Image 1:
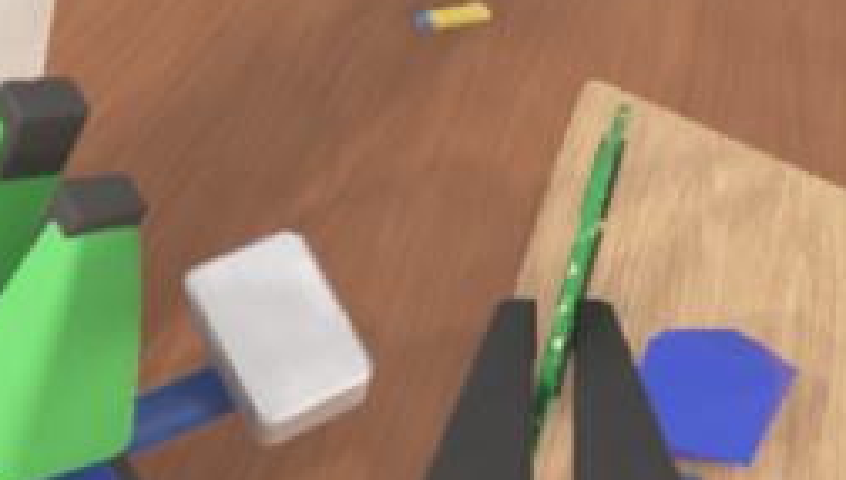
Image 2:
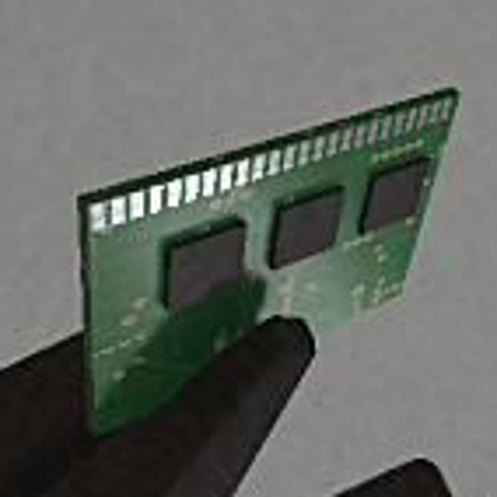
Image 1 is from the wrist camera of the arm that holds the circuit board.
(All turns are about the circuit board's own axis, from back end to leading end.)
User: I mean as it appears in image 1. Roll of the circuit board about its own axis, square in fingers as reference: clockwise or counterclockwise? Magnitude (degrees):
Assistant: Clockwise, 13°
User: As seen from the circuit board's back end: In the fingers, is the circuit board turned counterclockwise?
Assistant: No
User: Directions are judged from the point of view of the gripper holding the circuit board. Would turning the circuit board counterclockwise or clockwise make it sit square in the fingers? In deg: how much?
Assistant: Counterclockwise, 13°
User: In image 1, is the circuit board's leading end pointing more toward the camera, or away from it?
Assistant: Away
